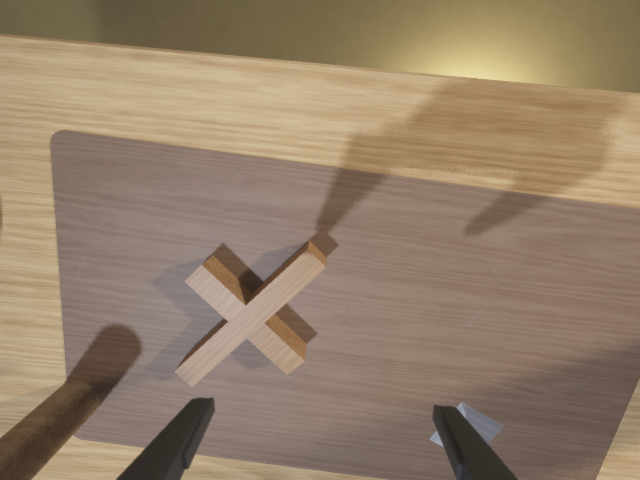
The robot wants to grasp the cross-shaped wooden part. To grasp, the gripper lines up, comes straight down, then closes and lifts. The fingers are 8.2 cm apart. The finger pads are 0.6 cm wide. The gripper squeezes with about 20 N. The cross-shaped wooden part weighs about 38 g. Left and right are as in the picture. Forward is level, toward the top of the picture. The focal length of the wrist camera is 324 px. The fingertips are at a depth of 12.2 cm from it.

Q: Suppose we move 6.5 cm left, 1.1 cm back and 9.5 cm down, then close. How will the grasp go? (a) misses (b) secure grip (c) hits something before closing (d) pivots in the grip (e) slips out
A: b
